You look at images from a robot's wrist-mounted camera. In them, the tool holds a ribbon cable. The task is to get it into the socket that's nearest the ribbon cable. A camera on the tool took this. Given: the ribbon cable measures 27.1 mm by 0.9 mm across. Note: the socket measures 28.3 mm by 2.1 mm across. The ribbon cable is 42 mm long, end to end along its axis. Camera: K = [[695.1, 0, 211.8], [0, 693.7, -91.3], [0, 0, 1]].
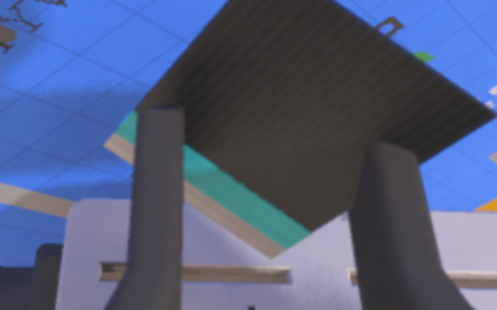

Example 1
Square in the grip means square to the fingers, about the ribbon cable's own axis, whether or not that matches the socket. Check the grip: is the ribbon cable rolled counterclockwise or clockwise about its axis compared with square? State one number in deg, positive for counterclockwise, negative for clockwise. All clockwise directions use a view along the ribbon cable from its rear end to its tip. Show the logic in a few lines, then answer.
Across its tip, its midline runs from [106, 143] to [270, 255]
Square in the fingers, that would run from [94, 180] to [274, 217]
So it's rolled about 23° clockwise
So: -23
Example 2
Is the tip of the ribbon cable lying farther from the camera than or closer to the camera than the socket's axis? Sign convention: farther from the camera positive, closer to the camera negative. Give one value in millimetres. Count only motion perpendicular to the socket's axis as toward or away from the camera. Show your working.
Tip at [188, 200], socket at [196, 273]
Gap along the axis ≈ 18.4 mm
Pushed straight in, it lands at [177, 248]
Its miss has a component of 18.4 px farther from the camera
Scale that way ≈ 7.05 px/mm
Offset = 18.4 / 7.05 = 2.6 mm
So: 2.6
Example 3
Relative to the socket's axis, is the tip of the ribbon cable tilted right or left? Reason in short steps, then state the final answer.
Tip at [188, 200]
30 mm back along its center line: [313, 94]
If it were straight, that would be at [215, 83]
The difference has a component of 98.6 px right
At about 9.67 px/mm, that's 98.6 / 9.67 = 10.2 mm
Its rear end leans asin(10.2 / 30) = 20° that way, so its tip points left
So: left
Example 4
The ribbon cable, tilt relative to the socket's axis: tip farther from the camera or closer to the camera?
closer
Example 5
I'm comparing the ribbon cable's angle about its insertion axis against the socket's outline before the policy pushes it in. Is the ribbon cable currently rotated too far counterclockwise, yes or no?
No.
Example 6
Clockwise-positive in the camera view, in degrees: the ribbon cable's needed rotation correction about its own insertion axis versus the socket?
-23°
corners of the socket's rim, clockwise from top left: [101, 263], [289, 268], [290, 283], [99, 279]
